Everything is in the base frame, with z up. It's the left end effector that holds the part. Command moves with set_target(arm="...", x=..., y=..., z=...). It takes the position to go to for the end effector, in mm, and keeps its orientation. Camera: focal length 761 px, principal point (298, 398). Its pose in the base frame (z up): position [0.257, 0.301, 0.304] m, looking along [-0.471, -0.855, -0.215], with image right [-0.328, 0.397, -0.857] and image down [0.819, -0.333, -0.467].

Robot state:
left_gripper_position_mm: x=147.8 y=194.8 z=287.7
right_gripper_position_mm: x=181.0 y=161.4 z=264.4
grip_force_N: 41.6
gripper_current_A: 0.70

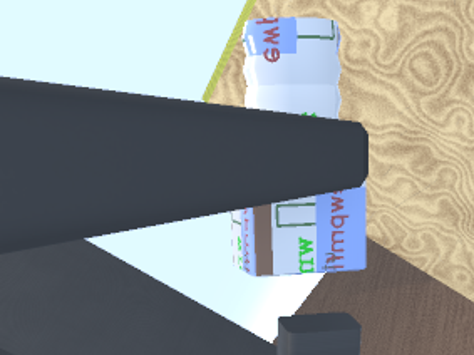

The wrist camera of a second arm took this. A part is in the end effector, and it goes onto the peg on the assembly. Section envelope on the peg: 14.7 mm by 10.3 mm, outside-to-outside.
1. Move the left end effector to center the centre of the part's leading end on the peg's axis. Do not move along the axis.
set_target(arm="left", x=152.8, y=201.7, z=283.9)

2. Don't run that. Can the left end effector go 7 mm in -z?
set_target(arm="left", x=147.8, y=194.8, z=280.7)
